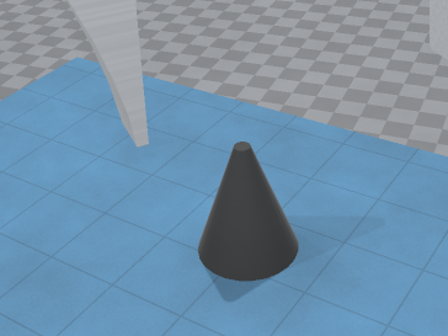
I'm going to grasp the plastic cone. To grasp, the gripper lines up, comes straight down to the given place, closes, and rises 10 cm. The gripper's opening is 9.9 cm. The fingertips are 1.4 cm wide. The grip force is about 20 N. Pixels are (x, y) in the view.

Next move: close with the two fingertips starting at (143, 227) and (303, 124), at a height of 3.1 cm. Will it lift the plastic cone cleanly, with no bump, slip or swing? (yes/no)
no
